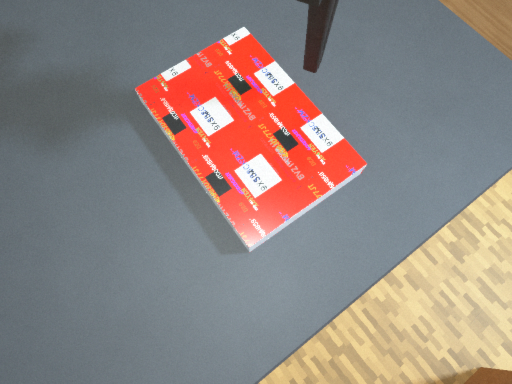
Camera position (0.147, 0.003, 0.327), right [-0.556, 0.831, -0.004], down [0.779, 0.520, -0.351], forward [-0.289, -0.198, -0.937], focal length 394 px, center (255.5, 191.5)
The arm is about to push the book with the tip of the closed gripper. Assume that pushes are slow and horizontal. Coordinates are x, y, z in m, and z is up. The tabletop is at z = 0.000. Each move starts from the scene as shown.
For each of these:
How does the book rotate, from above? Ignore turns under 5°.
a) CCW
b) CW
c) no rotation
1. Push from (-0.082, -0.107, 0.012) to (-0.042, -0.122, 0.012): a
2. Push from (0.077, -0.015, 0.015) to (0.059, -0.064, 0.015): b
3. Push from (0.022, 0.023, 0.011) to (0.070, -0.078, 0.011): b
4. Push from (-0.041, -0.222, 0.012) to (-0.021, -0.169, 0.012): c
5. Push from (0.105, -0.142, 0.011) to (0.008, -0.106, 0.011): c
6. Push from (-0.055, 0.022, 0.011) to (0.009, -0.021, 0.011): b
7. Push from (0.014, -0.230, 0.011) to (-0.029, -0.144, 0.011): b
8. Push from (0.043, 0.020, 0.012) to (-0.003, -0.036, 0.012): a
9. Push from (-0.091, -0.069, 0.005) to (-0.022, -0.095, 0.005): c
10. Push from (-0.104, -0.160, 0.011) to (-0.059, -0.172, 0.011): a
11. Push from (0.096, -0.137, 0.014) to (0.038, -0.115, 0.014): c
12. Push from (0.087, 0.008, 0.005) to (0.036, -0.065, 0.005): c
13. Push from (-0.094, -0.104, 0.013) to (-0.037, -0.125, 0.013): a
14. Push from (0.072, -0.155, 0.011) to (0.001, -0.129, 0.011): b
